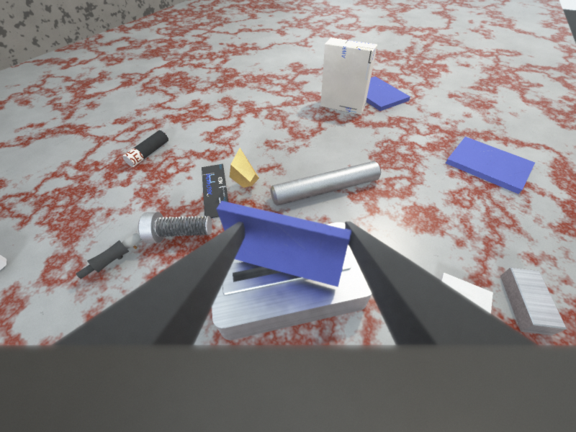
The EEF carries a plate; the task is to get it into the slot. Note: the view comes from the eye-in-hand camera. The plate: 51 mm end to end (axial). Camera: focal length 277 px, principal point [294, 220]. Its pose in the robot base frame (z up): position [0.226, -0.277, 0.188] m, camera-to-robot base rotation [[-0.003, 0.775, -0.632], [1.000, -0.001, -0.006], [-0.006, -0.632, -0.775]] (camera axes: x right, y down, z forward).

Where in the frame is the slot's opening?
[286, 266]
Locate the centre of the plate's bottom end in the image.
[285, 268]
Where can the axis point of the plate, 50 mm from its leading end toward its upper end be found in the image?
[281, 220]
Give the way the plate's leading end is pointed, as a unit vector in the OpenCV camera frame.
[0.02, 0.63, 0.78]
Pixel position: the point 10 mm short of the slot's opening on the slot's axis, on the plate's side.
[285, 258]
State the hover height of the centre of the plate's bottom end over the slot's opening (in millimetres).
3.3 mm
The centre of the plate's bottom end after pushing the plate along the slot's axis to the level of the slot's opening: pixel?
[286, 271]
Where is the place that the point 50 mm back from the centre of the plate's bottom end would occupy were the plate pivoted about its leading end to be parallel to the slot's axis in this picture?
[282, 219]
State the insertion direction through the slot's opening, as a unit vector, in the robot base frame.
[0.00, 0.00, -1.00]
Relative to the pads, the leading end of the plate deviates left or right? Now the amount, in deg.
right, 1°
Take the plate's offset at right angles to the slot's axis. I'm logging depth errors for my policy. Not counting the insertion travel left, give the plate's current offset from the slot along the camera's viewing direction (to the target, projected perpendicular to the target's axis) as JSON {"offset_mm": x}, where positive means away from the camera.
{"offset_mm": -3.5}
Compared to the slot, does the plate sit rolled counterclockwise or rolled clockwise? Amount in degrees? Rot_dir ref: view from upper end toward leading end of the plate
clockwise, 30°
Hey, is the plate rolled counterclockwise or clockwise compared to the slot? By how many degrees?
clockwise, 30°
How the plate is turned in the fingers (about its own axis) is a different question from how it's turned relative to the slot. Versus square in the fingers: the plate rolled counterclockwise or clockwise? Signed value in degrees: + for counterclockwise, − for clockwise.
-17
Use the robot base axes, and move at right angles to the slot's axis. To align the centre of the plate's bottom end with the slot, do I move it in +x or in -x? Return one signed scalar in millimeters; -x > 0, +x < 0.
3.5
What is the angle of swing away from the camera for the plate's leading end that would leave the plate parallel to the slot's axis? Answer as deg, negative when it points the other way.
0
